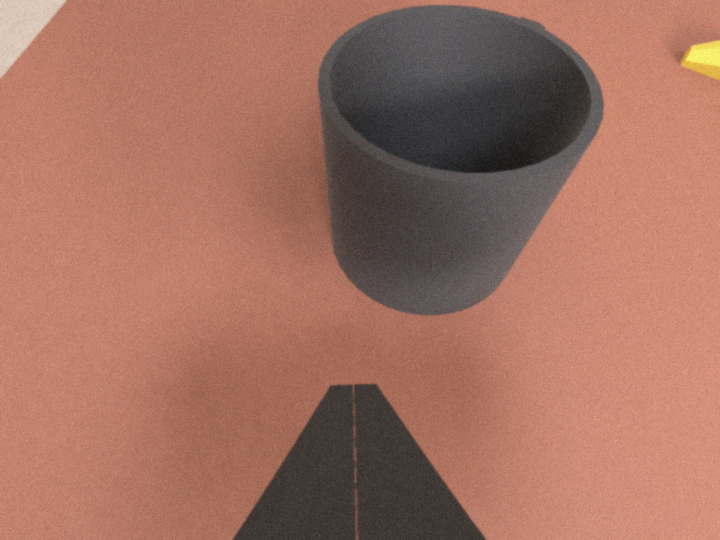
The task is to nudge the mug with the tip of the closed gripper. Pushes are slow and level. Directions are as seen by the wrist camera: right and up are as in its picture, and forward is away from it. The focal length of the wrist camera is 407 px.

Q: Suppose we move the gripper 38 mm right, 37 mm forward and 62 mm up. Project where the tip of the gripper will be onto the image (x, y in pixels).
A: (463, 194)

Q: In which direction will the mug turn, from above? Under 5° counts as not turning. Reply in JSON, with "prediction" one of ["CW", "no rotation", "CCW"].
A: {"prediction": "CCW"}
